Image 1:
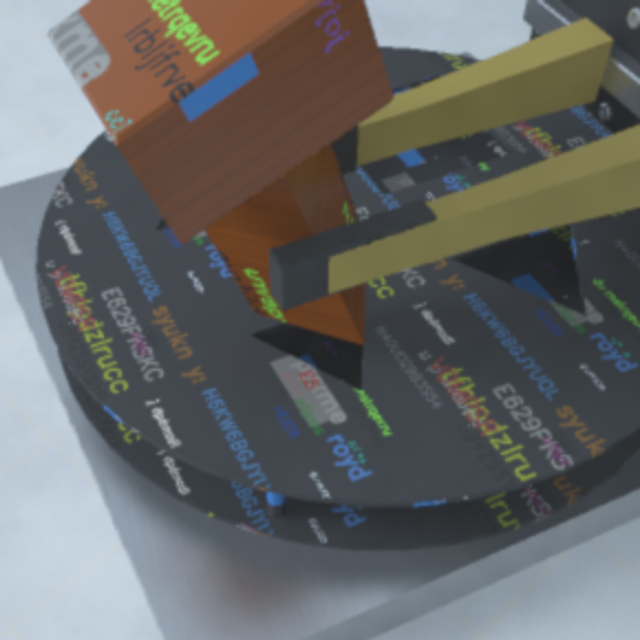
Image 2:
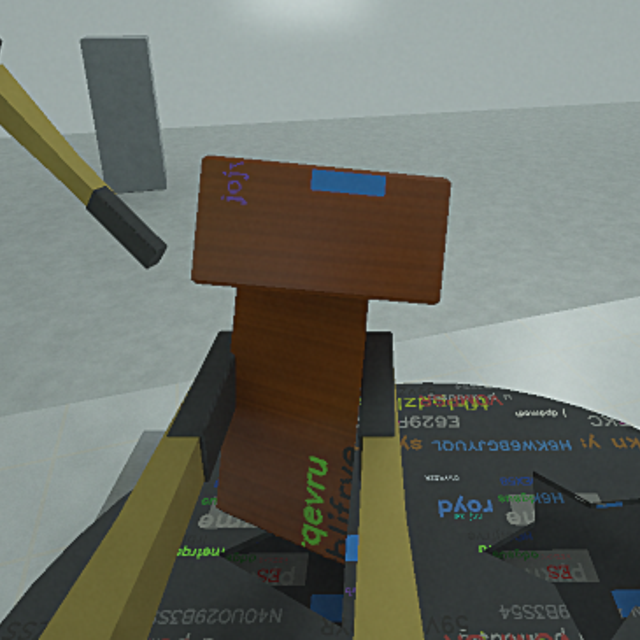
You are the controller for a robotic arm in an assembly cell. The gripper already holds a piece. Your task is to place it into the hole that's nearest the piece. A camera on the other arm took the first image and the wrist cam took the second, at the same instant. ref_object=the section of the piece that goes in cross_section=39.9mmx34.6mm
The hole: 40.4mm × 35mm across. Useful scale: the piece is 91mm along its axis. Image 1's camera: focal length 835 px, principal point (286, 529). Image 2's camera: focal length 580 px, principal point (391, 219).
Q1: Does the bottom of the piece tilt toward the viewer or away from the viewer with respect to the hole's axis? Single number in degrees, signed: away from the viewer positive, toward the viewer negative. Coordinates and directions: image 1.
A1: 5
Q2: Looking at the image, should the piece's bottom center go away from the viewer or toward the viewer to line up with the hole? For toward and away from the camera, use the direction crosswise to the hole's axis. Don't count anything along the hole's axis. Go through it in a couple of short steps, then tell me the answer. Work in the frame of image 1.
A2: Image 1: bottom at (328, 300), hole at (325, 338)
Image 2: bottom at (303, 519), hole at (303, 553)
Let g be the gap along the axis, d the offset away from image 1's camera, and s the offset to the right in image 1
s ≈ 0.7 mm
In image 1 it looks 10.8 mm out along the axis: 0.7 g + 0.71 d = 10.8
In image 2 it looks 7.8 mm out along the axis: 0.64 g - 0.48 d - 0.6 s = 7.8
Solving: g = 13.9 mm, d = 1.5 mm
Final answer: Toward
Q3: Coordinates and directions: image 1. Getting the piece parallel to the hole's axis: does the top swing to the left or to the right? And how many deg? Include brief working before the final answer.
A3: Bottom at (328, 300)
50 mm back along its center line: (262, 164)
If it were straight, that would be at (334, 142)
The difference has a component of 71.5 px to the left
At about 4.13 px/mm, that's 71.5 / 4.13 = 17.3 mm
Its top leans asin(17.3 / 50) = 20° that way, so its bottom points to the right
Final answer: Right, 20°
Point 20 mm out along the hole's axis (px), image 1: (326, 287)
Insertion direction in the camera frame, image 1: [0.02, 0.53, 0.85]
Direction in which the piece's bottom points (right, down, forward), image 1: [0.36, 0.44, 0.82]
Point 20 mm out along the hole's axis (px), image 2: (299, 497)
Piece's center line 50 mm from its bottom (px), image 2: (321, 329)
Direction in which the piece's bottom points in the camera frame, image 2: [-0.09, 1.00, 0.01]
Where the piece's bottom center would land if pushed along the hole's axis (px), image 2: (305, 557)
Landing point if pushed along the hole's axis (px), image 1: (327, 335)
